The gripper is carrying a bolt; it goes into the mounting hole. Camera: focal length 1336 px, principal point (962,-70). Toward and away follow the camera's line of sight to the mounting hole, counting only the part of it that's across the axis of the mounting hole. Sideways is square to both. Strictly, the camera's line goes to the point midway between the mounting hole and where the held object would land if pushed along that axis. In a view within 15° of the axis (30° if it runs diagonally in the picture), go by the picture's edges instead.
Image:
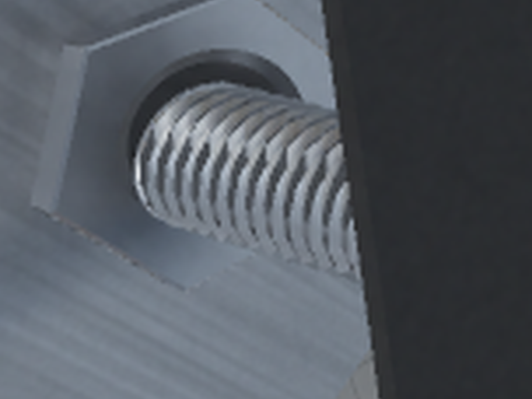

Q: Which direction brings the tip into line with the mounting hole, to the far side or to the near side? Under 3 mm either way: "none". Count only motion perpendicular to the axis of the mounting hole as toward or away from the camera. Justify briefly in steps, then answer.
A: Tip at (199,152), mounting hole at (217,138)
Gap along the axis ≈ 2.2 mm
Pushed straight in, it lands at (191,150)
Its miss has a component of 18.4 px to the near side
Scale that way ≈ 9.19 px/mm
Offset = 18.4 / 9.19 = 2.0 mm
Final answer: none
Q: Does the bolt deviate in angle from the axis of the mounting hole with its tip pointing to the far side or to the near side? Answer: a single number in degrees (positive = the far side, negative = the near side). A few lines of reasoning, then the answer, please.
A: If it were straight, the bolt would be seen about 24° from end-on
It's seen about 41° from end-on
Its rear end leans 41 - 24 = 17° to the far side, so its tip points to the near side
Final answer: -17
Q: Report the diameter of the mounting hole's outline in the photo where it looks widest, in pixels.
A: 167
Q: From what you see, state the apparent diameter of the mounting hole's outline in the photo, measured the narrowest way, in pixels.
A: 144
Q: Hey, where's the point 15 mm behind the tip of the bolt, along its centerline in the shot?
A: (300,181)
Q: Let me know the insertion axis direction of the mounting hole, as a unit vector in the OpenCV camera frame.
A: [-0.78, -0.03, 0.62]
